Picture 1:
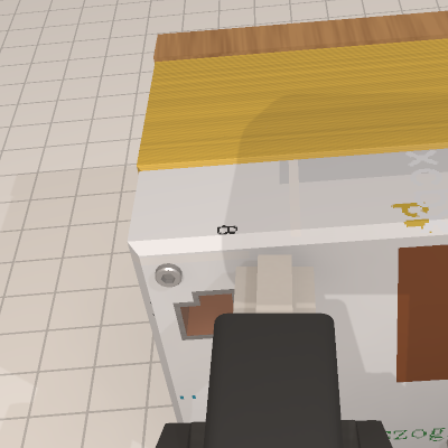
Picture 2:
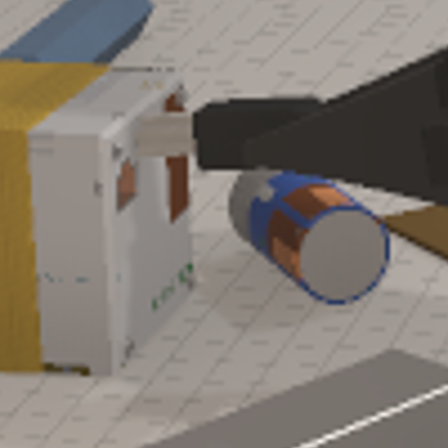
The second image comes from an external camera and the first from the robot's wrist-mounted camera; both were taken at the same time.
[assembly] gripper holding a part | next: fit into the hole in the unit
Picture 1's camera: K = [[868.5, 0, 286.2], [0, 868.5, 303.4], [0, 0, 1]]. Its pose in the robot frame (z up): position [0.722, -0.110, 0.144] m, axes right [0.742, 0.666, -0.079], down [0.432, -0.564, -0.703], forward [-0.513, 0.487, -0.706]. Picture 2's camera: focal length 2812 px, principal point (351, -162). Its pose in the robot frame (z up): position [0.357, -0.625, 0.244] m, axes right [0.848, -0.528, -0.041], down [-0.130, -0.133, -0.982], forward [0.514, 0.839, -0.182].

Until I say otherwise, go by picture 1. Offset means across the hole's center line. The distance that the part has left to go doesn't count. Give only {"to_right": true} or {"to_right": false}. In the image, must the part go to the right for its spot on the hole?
{"to_right": false}
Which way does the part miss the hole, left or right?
right
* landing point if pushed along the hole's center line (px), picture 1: (274, 274)
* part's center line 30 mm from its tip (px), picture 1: (273, 431)
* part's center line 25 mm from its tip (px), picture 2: (244, 133)
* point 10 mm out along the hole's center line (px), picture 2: (166, 189)
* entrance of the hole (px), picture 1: (219, 319)
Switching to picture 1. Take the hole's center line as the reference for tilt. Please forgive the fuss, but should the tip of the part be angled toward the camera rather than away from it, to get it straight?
Yes
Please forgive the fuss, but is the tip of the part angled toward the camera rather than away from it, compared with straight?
No
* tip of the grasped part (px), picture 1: (275, 282)
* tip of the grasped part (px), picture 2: (145, 138)
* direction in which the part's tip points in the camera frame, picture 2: [-0.96, 0.08, 0.28]
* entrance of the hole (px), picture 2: (126, 187)
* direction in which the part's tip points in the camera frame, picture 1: [-0.01, -0.64, 0.77]
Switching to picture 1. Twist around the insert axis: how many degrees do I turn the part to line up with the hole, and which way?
5°, counterclockwise
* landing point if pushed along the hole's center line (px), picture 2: (138, 138)
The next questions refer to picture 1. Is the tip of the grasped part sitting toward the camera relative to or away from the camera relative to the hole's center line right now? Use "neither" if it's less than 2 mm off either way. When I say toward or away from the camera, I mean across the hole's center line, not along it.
toward
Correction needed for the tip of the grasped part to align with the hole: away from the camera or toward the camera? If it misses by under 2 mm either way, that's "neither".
away
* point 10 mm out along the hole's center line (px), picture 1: (217, 366)
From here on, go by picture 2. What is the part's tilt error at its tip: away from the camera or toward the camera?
The tip is off by 2° away from the camera.
